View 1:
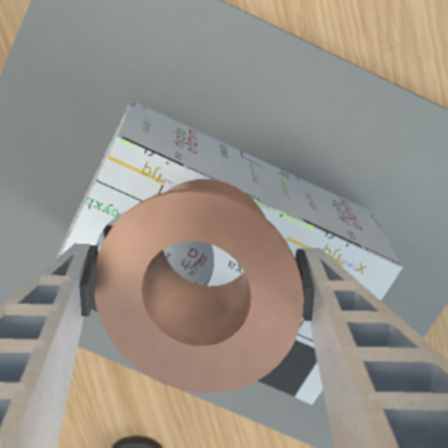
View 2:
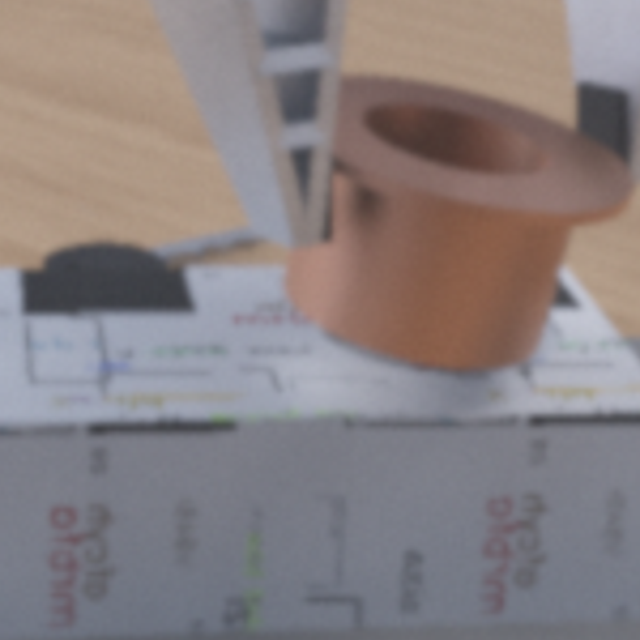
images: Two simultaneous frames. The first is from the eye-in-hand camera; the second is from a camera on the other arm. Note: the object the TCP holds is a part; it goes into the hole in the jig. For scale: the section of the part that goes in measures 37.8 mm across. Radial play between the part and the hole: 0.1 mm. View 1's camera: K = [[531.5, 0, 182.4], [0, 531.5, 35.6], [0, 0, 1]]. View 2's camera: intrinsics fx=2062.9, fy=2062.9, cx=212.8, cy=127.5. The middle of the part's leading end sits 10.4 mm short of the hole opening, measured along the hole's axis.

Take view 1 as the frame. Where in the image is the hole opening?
(154, 260)

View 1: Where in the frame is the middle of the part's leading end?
(207, 242)

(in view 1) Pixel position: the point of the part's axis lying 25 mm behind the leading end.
(196, 291)

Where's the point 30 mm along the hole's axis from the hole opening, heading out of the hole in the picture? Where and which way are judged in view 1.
(144, 332)

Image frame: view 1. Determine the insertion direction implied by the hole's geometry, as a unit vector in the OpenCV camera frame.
[0.03, -0.22, 0.98]

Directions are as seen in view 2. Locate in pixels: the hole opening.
(438, 323)

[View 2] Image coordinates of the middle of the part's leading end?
(411, 308)

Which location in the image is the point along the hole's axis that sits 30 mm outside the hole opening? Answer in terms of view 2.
(451, 137)

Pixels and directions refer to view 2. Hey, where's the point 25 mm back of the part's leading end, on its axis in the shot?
(452, 146)

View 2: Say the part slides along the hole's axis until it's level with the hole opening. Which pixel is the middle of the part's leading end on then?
(407, 375)

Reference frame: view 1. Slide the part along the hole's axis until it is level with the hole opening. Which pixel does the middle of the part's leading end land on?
(206, 222)

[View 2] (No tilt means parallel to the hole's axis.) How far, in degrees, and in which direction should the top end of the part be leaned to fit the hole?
10° to the left

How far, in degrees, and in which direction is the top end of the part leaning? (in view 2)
10° to the right

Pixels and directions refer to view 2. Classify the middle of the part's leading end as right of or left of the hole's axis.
left

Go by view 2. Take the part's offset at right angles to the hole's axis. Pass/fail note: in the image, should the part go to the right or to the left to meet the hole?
To the right

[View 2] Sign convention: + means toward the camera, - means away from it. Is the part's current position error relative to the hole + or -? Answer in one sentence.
The error is +.

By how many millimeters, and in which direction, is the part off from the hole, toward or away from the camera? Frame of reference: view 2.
20.9 mm toward the camera
